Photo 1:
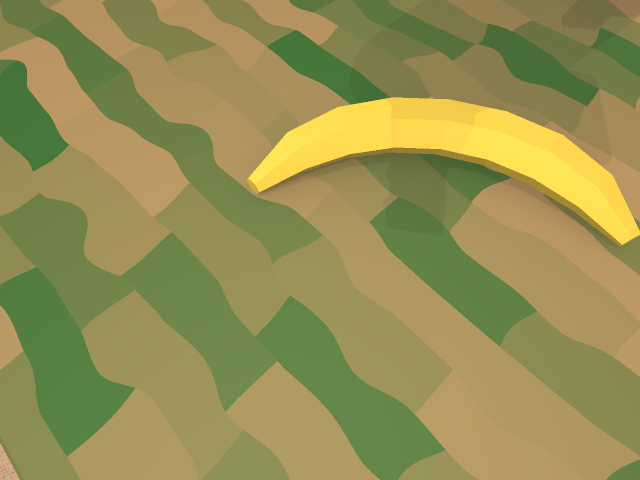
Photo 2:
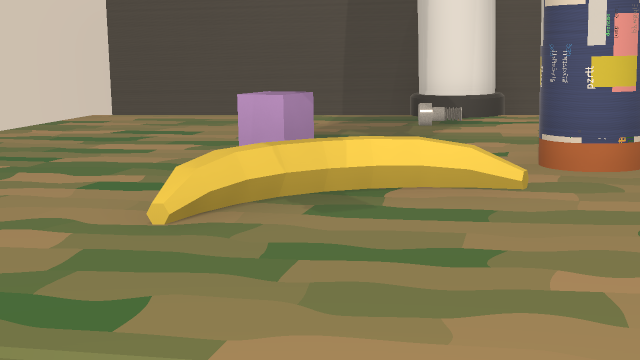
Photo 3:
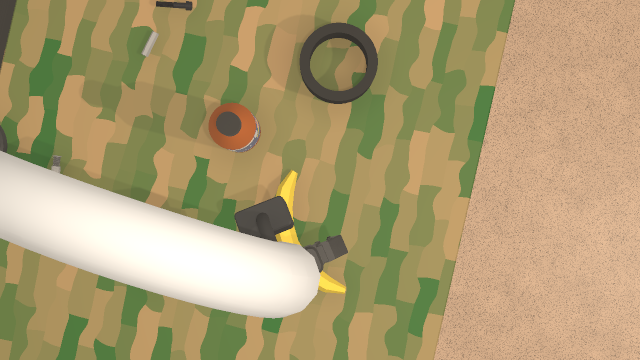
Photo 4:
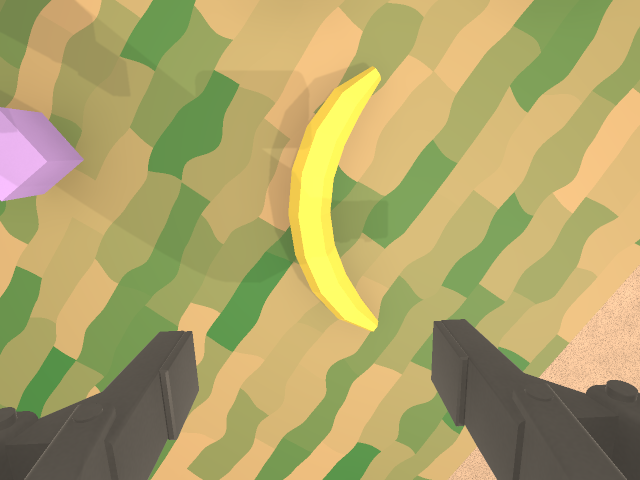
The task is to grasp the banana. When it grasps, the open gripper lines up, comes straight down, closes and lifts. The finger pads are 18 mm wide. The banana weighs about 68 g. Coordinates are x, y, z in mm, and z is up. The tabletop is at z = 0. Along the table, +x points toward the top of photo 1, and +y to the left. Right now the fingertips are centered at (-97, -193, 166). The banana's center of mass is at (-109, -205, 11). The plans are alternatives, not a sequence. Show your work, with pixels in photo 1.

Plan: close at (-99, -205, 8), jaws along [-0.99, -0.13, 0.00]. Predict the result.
Open fingertips: (421, 88) and (456, 186)
Their height above the table: 8 mm
Way in: clear.
The fingers overlap it by 16 mm from their tips.
Width at the pads: 33 mm
Once gripped, the pads press on it about 5° from head-on.
Weight: about 68 g
Center of mass: (440, 146), 10 mm horizontally from the middle of where it's gripped
The pads can hold that.
Answer: It's held firmly, and lifts cleanly.

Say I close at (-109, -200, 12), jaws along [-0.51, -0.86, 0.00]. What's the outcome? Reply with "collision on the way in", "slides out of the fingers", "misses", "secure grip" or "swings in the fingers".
Open fingertips: (371, 118) and (496, 171)
Their height above the table: 12 mm
Way in: a finger hits the banana at (373, 101).
Answer: collision on the way in

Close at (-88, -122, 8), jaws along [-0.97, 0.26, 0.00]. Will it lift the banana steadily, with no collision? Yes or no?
Open fingertips: (252, 165) and (291, 75)
Their height above the table: 8 mm
Way in: a finger hits the banana at (267, 163).
Answer: No

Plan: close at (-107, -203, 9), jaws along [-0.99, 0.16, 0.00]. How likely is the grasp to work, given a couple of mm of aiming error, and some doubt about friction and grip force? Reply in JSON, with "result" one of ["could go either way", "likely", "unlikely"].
Open fingertips: (433, 198) and (437, 97)
Their height above the table: 9 mm
Way in: clear.
The fingers overlap it by 15 mm from their tips.
Width at the pads: 28 mm
Once gripped, the pads press on it head-on.
Weight: about 68 g
Center of mass: (440, 146), 11 mm horizontally from the middle of where it's gripped
The pads can hold that.
Answer: {"result": "likely"}

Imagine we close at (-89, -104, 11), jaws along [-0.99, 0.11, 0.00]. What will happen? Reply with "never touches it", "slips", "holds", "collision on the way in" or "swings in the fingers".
Open fingertips: (223, 164) and (250, 69)
Their height above the table: 11 mm
Way in: clear.
Between the pads: nothing. They close 8 mm to the side of it.
Answer: never touches it
